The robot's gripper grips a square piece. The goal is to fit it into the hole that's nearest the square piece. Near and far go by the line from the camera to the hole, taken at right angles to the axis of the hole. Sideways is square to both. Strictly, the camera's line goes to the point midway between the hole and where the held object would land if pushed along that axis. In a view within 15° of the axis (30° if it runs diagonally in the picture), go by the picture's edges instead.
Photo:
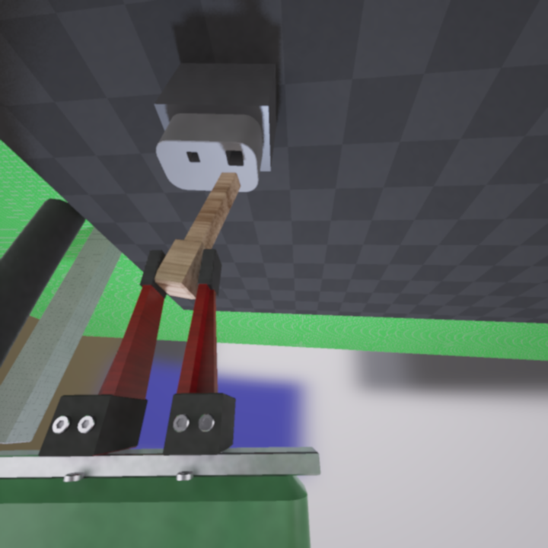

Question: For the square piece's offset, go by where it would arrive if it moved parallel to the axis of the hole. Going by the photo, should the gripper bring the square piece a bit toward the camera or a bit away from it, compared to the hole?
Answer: A bit toward the camera, 3 mm.
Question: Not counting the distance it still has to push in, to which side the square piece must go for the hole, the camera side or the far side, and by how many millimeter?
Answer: To the camera side, 3 mm.
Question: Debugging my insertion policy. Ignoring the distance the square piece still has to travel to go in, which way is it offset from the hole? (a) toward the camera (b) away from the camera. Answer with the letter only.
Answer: b
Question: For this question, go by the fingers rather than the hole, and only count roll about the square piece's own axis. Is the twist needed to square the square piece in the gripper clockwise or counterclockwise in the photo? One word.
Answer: clockwise
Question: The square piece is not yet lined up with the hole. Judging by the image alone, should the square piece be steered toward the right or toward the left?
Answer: Toward the left
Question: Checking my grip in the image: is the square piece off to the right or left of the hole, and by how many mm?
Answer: Right, 1 mm
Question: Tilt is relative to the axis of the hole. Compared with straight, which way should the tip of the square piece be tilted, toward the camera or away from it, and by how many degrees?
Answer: Away from the camera, 3°
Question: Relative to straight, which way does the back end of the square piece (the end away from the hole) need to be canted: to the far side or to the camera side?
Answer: Camera side
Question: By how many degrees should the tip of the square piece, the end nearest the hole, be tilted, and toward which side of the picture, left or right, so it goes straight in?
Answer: 9° to the left
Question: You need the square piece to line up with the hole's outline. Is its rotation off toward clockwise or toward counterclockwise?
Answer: It's off toward counterclockwise.
